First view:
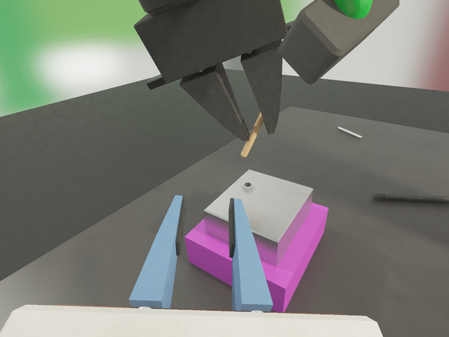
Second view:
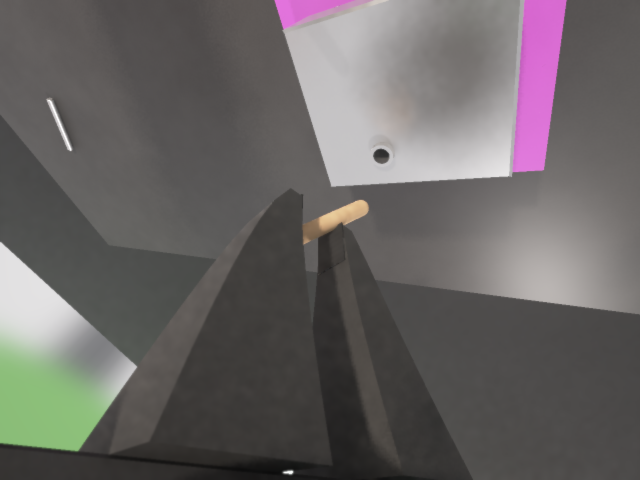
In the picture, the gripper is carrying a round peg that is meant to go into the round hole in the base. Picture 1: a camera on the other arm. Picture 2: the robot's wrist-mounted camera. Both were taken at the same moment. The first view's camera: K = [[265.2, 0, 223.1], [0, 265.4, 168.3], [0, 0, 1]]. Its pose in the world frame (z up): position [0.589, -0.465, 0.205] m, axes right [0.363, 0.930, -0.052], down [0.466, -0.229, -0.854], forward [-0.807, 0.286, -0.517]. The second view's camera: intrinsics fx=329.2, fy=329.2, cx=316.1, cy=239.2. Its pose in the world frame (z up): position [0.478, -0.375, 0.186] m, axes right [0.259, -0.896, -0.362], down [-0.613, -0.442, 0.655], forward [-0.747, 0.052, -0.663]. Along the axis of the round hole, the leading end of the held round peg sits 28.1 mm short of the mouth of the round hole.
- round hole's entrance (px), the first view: [247, 184]
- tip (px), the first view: [242, 157]
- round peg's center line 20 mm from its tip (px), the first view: [252, 136]
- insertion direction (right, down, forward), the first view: [0.05, 0.85, 0.52]
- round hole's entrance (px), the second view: [381, 156]
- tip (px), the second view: [366, 205]
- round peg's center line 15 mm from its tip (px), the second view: [336, 219]
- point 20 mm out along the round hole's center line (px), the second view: [368, 182]
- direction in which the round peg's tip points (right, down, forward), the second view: [0.77, -0.37, 0.53]
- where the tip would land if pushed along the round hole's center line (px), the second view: [383, 166]
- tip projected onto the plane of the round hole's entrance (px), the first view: [243, 183]
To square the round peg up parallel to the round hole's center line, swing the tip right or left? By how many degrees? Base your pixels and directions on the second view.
30 degrees left
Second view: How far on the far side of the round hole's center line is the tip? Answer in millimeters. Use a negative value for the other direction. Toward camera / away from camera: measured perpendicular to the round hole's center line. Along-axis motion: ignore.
4
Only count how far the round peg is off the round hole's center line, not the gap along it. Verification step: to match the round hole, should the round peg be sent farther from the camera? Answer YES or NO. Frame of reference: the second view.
NO
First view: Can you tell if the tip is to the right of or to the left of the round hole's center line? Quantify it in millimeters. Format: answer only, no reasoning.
4 mm left
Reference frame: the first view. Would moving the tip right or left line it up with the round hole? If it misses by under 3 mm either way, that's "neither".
right
